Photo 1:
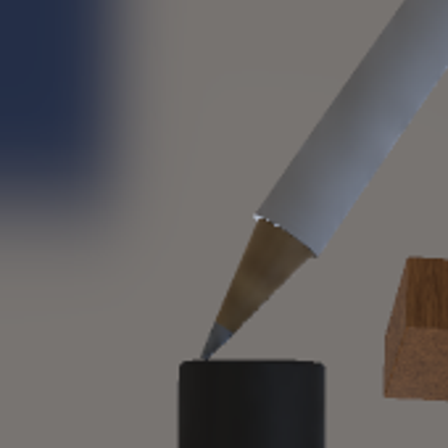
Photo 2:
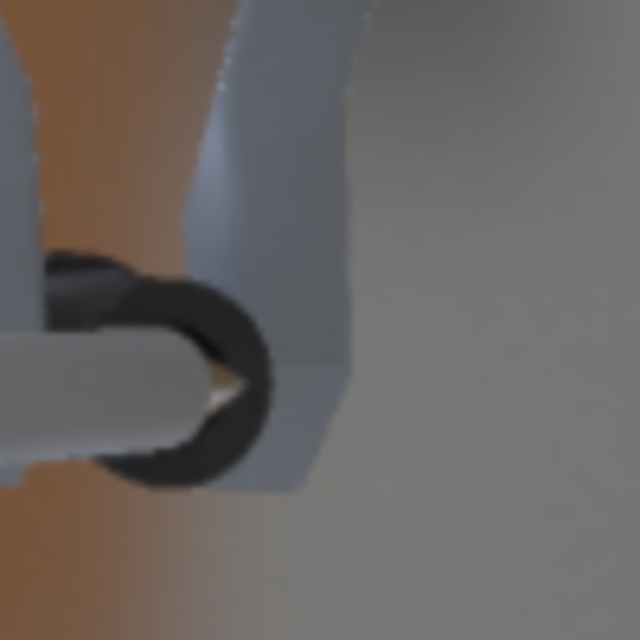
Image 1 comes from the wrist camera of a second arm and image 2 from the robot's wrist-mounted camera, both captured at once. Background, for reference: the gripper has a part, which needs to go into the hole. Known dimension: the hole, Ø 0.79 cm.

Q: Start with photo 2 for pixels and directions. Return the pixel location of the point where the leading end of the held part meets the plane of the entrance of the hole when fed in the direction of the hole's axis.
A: (240, 383)

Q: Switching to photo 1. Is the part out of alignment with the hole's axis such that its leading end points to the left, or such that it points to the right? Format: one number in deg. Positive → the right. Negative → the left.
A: -33

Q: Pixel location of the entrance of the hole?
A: (252, 362)

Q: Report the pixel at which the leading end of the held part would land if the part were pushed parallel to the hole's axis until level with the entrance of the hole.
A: (203, 362)

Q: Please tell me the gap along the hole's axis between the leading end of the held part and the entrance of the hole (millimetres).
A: 0

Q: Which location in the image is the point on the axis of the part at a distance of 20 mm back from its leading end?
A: (321, 184)

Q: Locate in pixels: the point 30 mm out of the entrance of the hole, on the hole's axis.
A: (255, 56)

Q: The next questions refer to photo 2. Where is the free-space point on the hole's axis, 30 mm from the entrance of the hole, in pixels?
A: (264, 413)

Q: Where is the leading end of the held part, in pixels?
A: (241, 383)

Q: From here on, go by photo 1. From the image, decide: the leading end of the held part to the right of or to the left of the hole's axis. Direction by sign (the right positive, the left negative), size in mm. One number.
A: -5

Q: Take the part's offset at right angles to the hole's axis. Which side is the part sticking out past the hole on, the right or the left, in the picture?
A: left

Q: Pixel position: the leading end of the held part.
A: (203, 358)

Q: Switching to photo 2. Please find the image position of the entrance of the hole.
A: (172, 385)
